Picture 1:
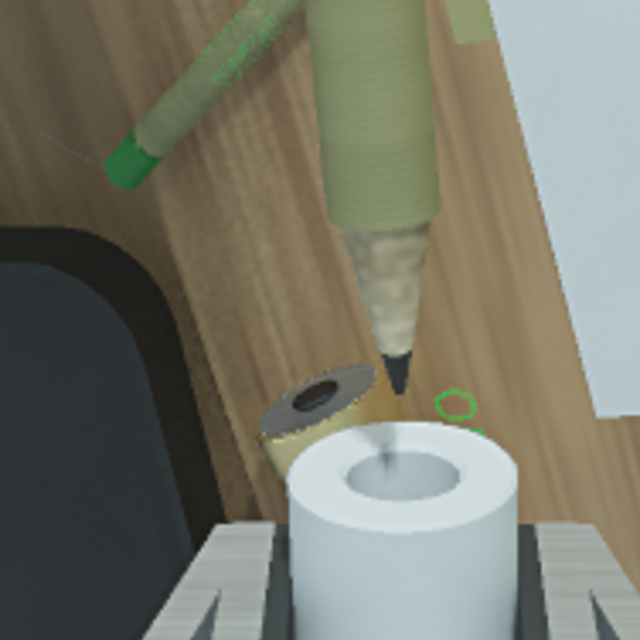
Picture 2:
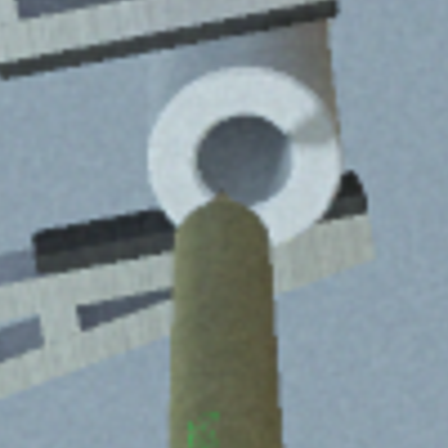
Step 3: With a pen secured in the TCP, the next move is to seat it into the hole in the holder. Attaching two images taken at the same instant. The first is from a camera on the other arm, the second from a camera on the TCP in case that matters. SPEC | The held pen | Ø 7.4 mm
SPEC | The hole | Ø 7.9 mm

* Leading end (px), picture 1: (399, 392)
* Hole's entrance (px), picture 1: (403, 470)
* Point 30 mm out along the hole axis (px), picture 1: (396, 49)
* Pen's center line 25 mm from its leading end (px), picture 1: (367, 29)
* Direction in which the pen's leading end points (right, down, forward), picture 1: [0.08, 0.88, 0.47]
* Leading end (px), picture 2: (221, 195)
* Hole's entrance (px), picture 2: (245, 162)
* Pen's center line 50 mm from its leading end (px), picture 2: (225, 423)
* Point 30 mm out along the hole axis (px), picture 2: (252, 305)
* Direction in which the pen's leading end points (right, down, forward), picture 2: [0.00, -0.41, 0.91]
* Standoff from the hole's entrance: 7.0 mm
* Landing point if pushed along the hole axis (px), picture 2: (220, 164)
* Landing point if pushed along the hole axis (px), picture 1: (401, 484)

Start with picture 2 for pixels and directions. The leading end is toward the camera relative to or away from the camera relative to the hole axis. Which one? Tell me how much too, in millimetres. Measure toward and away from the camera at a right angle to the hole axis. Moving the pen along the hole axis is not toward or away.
Away, 0.1 mm

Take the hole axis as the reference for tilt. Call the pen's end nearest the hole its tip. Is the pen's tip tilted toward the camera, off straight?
No.

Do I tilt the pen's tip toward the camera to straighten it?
Yes.

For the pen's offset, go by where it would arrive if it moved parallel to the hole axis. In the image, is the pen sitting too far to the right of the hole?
No
